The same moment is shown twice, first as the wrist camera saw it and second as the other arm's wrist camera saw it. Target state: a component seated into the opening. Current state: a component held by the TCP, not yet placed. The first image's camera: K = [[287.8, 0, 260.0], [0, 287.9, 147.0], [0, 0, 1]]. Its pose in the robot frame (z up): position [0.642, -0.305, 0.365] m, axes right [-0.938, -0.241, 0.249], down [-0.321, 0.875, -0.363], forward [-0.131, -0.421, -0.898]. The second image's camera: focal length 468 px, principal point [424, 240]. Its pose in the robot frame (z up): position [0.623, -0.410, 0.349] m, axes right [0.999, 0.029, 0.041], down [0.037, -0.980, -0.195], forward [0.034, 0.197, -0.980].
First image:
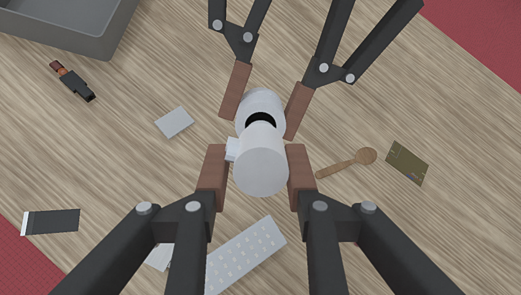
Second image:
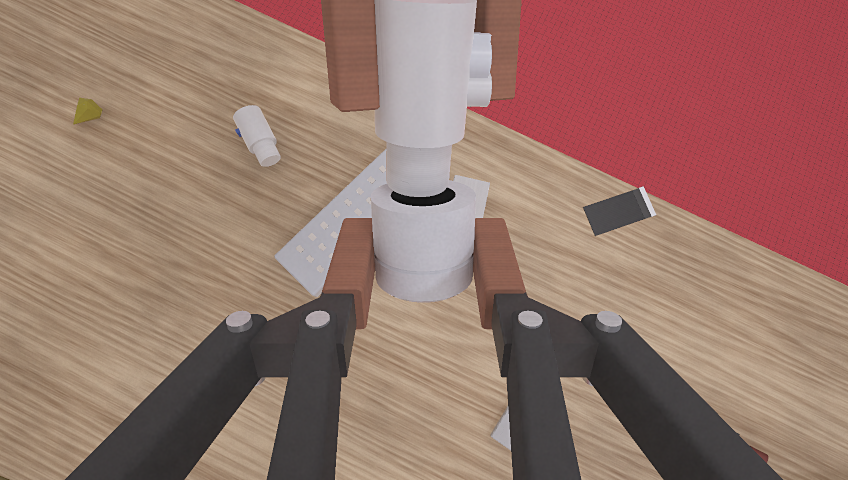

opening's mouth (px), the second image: [423, 194]
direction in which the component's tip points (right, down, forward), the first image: [0.00, -0.39, 0.92]
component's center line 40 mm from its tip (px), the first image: [260, 170]
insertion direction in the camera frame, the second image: [0.01, 0.90, 0.43]
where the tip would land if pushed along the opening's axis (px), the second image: [417, 189]
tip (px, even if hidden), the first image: [260, 134]
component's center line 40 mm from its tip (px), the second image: [424, 9]
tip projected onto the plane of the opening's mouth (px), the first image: [260, 133]
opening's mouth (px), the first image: [260, 126]
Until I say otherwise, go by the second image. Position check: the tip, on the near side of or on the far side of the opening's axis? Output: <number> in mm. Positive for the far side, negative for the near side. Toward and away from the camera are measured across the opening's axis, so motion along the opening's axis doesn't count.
+3.7
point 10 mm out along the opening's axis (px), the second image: [422, 154]
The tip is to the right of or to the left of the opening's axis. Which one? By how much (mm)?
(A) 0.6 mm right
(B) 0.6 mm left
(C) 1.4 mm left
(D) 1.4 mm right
C
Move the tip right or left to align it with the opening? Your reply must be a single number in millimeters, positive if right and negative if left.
+1.4
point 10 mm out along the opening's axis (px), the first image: [260, 135]
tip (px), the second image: [417, 183]
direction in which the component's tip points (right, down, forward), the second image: [-0.05, 0.85, 0.53]
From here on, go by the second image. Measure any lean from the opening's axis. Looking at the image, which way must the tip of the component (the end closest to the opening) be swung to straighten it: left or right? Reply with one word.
right
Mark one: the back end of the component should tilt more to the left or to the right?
left
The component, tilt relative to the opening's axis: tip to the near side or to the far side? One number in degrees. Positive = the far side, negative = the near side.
+6.8
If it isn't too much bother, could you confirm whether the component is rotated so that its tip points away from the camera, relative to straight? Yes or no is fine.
Yes
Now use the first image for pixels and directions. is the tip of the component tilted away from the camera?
yes
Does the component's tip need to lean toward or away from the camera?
It needs to lean toward the camera.
